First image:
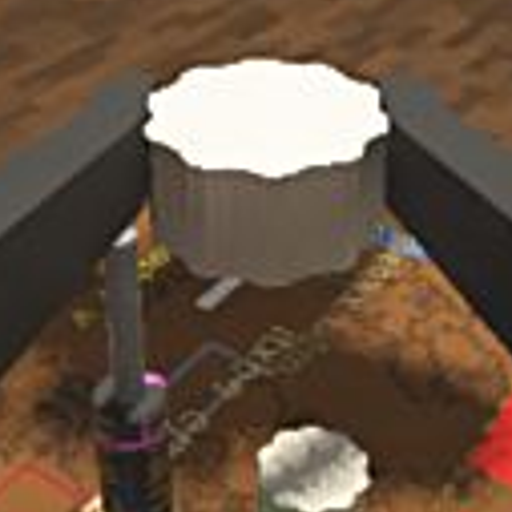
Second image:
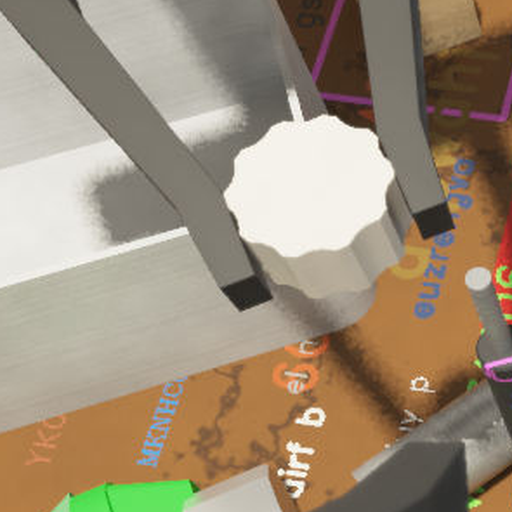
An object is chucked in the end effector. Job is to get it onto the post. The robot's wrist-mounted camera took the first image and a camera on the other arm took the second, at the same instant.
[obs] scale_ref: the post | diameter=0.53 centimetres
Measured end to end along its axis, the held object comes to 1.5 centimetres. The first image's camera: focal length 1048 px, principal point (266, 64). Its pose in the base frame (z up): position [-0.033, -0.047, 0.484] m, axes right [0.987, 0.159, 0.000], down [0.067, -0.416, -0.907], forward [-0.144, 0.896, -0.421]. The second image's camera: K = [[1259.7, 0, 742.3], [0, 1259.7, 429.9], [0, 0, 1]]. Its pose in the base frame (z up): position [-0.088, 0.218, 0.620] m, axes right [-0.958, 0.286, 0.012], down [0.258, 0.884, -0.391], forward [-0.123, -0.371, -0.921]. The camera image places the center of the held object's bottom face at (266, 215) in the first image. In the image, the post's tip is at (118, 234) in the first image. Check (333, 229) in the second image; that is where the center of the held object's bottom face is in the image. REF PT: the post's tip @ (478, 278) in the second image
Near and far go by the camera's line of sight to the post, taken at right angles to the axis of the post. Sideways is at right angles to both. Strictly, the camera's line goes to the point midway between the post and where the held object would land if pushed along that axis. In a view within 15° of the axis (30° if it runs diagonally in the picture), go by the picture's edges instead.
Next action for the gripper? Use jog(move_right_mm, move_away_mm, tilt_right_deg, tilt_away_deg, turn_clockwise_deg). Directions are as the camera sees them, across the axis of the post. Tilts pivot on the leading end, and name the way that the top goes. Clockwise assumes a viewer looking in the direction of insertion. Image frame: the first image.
jog(-20.7, 16.4, 0, 0, 0)
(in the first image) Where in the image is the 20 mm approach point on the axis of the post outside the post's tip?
(110, 116)
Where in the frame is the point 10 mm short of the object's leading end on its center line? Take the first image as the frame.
(266, 149)
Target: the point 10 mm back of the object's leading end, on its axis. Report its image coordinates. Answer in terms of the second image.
(318, 200)
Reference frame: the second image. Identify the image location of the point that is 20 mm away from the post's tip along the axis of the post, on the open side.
(459, 225)
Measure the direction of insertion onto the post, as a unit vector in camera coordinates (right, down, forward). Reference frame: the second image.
[-0.01, 0.39, 0.92]
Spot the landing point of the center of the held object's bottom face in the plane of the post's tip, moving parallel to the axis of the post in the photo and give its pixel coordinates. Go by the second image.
(351, 263)
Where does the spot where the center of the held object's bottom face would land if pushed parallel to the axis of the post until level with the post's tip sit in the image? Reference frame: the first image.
(266, 294)
